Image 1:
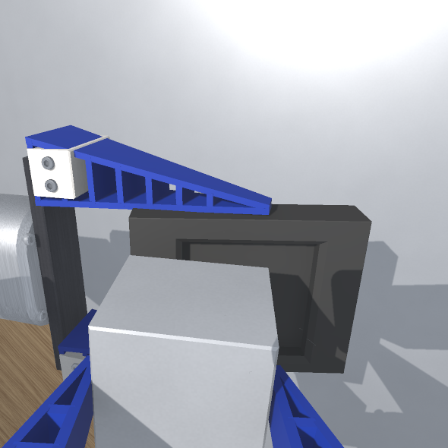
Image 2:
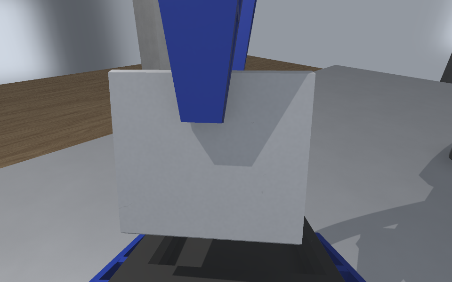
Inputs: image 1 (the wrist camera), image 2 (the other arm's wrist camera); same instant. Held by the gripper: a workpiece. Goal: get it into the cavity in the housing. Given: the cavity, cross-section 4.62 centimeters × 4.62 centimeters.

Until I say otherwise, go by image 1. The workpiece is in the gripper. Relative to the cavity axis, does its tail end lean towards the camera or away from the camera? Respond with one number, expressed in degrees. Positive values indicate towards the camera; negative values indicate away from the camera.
+1

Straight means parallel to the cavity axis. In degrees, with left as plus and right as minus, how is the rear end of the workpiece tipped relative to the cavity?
+6°

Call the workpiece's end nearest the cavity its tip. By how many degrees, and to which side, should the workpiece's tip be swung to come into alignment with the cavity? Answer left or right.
6 degrees, left

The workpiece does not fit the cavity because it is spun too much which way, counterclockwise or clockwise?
clockwise

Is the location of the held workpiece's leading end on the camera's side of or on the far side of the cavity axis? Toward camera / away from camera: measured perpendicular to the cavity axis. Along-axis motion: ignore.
camera's side

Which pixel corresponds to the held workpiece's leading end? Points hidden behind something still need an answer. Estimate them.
(194,319)

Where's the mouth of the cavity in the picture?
(246,305)

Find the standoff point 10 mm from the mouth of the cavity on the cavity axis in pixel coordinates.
(250,321)

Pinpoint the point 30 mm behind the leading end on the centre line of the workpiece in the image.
(181,390)

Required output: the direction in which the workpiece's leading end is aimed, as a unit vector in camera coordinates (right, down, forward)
[0.13, -0.35, 0.93]

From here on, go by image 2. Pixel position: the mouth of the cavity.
(237,229)

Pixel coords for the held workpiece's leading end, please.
(219,201)

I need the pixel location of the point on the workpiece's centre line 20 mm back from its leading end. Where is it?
(219,135)

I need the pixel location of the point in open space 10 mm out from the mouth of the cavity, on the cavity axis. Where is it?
(237,203)

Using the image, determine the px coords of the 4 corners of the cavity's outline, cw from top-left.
(189,205), (287,209), (317,270), (156,260)

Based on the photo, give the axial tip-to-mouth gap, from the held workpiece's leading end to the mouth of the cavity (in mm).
17.2 mm

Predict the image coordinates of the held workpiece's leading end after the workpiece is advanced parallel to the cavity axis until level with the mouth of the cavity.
(217,255)

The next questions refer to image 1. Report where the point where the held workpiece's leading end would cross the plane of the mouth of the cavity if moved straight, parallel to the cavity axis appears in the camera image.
(194,290)

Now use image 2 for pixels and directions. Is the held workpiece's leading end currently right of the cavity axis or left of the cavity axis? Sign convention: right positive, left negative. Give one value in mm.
-6.2

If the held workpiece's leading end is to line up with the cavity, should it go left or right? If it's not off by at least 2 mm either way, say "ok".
right
